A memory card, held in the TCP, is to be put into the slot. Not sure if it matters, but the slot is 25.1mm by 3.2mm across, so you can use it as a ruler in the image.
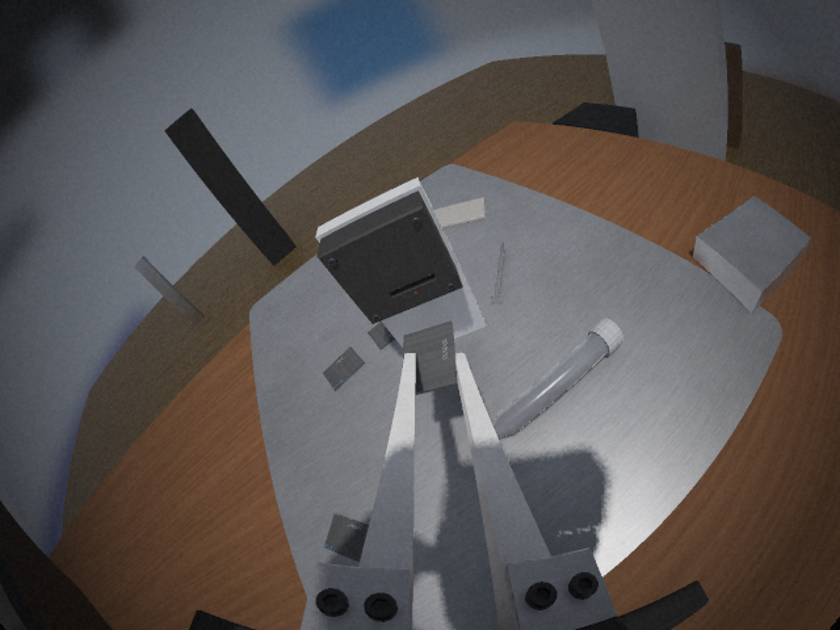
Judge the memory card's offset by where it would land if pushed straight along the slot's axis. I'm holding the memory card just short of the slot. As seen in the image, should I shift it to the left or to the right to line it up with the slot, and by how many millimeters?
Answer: To the left, 3.6 mm
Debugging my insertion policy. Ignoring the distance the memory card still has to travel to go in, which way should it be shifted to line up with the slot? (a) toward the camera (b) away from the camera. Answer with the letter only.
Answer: a
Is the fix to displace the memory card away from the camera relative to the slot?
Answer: No
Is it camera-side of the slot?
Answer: No.
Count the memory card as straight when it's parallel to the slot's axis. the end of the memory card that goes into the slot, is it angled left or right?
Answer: right
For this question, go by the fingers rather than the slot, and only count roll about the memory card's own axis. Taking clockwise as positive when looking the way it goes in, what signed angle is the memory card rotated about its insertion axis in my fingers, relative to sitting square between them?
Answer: -26.6°
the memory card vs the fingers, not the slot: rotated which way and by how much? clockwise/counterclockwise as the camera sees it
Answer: counterclockwise, 26.6°
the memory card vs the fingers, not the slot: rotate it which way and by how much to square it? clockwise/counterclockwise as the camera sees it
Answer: clockwise, 26.6°
